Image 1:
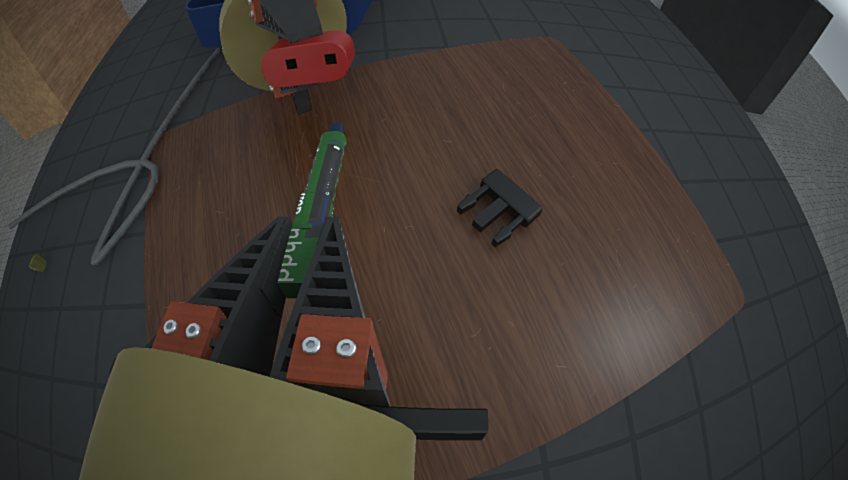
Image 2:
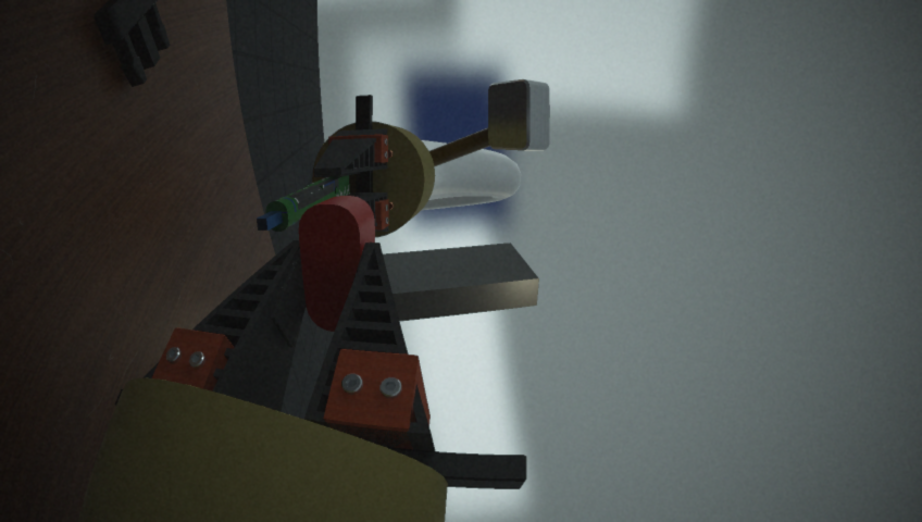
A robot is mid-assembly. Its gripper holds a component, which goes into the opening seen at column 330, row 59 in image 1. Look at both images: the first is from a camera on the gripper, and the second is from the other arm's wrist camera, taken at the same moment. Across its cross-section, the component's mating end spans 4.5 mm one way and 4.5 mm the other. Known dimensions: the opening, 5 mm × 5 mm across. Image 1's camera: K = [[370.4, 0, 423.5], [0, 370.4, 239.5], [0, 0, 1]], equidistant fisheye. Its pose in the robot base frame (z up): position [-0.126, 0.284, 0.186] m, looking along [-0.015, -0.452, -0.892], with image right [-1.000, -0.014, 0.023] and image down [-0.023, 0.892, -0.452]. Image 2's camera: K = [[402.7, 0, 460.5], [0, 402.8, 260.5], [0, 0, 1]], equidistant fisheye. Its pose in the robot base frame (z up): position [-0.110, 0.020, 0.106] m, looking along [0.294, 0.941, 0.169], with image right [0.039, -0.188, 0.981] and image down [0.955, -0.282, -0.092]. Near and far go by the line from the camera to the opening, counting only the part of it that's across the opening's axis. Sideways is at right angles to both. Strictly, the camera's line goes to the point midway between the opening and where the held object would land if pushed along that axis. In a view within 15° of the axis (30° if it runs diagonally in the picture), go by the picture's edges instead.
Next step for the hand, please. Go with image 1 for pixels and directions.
Swing the component's rear end 2° to the left, pivoting on its tip. Move the component 15.8 mm to the left and 31.0 mm nearer to the camera. Then push it straight in.
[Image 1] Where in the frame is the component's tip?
(337, 126)
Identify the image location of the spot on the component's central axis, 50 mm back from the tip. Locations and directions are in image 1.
(318, 197)
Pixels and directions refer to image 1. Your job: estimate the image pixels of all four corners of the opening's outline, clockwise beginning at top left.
(324, 54), (335, 53), (337, 63), (325, 64)
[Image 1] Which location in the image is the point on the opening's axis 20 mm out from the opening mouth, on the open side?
(319, 77)
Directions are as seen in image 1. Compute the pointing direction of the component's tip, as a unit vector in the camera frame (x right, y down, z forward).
[-0.03, -0.77, 0.64]
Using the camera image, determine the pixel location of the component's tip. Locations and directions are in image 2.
(262, 224)
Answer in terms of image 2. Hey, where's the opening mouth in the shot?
(350, 217)
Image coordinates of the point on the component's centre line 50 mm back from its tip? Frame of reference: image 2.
(313, 197)
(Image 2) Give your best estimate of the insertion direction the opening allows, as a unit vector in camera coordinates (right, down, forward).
[-0.06, 0.30, -0.95]
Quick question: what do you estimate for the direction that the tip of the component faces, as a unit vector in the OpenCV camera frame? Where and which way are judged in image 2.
[-0.04, 0.33, -0.94]
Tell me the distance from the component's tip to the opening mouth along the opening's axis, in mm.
0.3 mm
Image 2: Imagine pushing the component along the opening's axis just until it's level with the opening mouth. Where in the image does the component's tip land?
(261, 224)
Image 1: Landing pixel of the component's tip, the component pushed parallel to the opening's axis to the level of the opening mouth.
(337, 126)
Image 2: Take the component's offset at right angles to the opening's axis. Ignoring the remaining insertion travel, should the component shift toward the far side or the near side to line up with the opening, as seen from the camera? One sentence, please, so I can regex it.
It should shift toward the near side.
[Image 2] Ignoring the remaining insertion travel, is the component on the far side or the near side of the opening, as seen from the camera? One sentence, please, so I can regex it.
It is on the far side.
